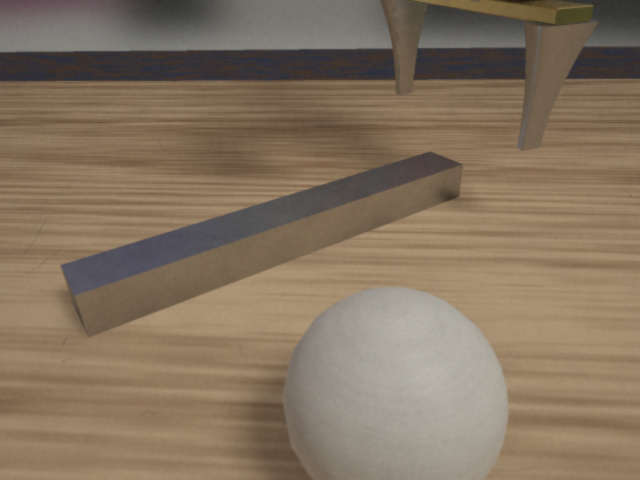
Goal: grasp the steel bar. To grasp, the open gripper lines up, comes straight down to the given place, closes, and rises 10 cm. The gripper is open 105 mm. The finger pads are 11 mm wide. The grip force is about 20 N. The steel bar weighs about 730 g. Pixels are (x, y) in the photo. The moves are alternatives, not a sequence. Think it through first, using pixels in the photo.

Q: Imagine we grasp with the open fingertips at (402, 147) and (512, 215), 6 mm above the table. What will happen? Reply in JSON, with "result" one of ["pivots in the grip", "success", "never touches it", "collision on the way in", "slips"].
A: Way in: clear.
The fingers overlap it by 14 mm from their tips.
They meet a corner or a slope.
That's too steep for friction to hold.
Answer: {"result": "slips"}

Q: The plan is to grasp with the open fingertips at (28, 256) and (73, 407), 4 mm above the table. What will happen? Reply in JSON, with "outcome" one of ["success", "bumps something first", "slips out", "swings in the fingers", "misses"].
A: Way in: clear.
Between the pads: nothing. They close 5 mm to the side of it.
Answer: {"outcome": "misses"}
